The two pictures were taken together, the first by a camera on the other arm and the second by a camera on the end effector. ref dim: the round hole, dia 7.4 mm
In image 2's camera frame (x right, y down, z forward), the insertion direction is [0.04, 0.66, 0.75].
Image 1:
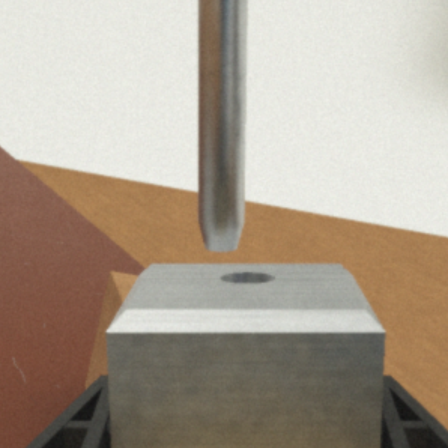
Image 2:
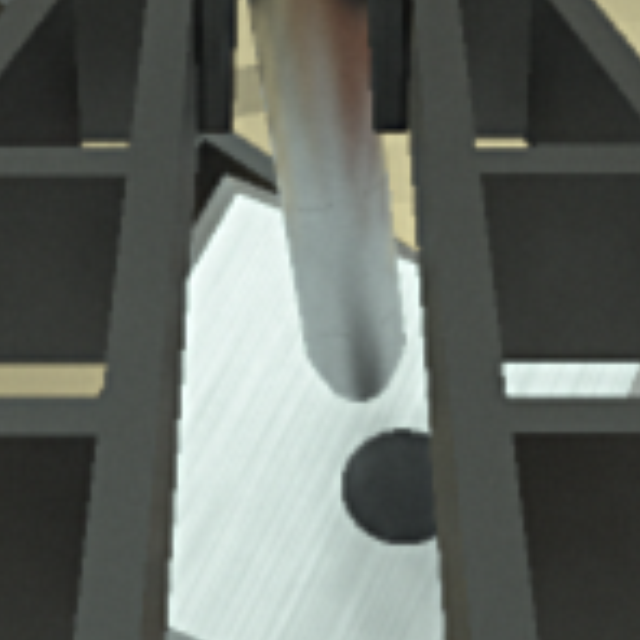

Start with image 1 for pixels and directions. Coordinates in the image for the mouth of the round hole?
(247, 277)

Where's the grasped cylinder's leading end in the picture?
(220, 248)

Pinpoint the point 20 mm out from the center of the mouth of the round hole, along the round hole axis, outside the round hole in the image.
(247, 122)

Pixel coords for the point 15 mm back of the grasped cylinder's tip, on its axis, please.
(221, 126)

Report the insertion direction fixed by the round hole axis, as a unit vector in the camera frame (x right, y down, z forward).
[0.00, 0.96, 0.29]

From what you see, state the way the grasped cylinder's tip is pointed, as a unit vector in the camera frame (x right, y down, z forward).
[-0.02, 0.94, 0.34]

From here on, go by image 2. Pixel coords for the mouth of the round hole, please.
(403, 486)

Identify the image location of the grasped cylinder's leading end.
(359, 370)

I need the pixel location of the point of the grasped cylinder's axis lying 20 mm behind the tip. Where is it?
(333, 184)

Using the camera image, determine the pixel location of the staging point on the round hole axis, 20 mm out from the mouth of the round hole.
(403, 314)

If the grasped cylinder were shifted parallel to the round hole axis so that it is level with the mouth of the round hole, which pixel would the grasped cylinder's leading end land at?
(360, 409)

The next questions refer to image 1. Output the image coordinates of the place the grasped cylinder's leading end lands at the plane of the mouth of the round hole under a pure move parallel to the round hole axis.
(221, 284)

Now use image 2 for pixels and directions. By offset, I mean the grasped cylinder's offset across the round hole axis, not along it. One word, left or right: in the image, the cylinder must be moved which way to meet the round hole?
right

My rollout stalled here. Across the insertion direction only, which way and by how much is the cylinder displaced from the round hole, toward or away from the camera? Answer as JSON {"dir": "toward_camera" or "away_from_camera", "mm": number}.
{"dir": "away_from_camera", "mm": 5}

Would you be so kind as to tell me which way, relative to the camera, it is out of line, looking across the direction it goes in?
Away from the camera

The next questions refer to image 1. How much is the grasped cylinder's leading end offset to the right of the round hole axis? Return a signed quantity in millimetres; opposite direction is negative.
-3

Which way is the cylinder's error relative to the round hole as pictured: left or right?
Left
